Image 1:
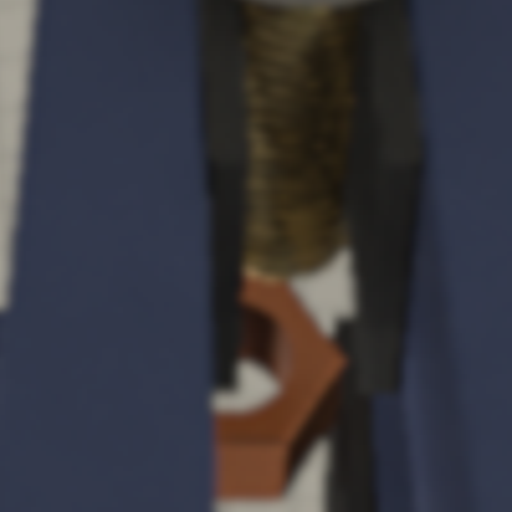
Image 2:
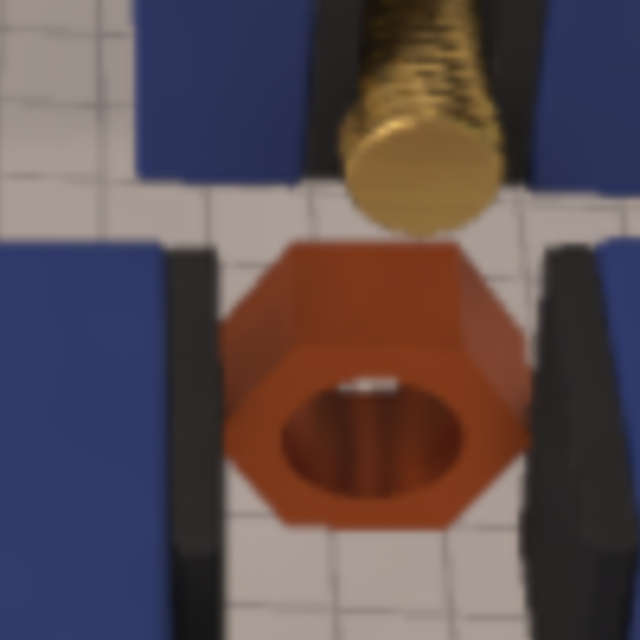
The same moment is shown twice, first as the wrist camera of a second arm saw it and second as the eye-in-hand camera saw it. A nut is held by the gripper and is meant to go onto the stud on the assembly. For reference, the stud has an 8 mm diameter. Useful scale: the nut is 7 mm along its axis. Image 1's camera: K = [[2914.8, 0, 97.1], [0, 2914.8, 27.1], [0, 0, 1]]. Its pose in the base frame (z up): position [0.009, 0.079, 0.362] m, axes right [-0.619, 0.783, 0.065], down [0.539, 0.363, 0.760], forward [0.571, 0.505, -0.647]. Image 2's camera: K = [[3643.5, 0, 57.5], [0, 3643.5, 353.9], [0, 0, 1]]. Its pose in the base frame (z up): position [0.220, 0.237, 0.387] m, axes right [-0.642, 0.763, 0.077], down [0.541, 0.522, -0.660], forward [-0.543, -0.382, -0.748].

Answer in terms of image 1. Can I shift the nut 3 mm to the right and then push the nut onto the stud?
No. Swing the nut's tail end 5° nearer to the camera, pivoting on its leading end. Then make that move, and guide it straight on.
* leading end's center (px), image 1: (225, 353)
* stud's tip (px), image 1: (283, 233)
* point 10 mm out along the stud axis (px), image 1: (276, 342)
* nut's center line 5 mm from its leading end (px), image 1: (222, 398)
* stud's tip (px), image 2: (424, 180)
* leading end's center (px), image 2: (368, 330)
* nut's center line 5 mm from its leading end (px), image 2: (371, 411)
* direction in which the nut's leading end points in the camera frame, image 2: [0.03, -0.74, 0.67]
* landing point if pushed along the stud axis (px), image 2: (360, 178)
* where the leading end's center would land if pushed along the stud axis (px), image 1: (230, 233)
